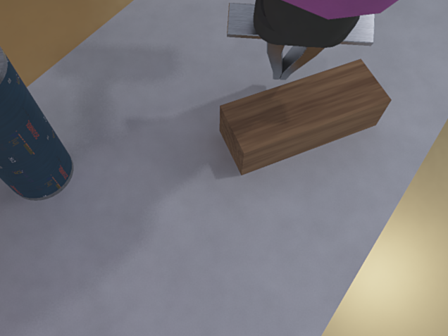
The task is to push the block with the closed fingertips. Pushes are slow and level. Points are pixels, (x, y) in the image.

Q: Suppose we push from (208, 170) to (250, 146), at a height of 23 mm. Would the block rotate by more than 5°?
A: No.
